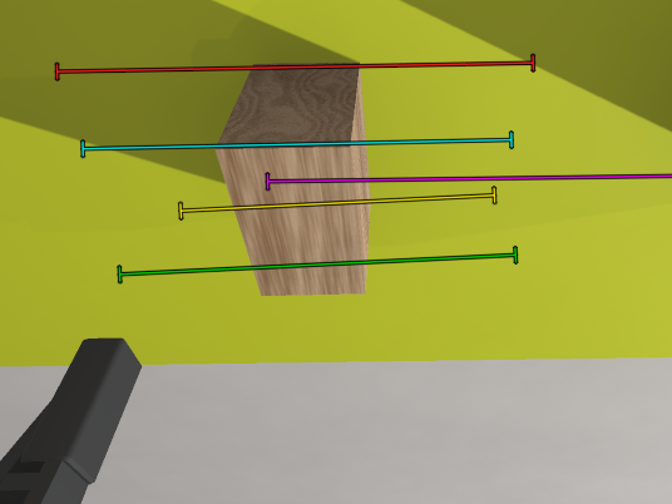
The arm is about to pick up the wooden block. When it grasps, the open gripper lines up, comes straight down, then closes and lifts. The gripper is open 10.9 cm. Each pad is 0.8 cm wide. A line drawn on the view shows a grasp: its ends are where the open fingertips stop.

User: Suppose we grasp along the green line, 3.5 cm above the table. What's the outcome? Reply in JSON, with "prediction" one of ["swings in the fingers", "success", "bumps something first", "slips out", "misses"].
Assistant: {"prediction": "success"}
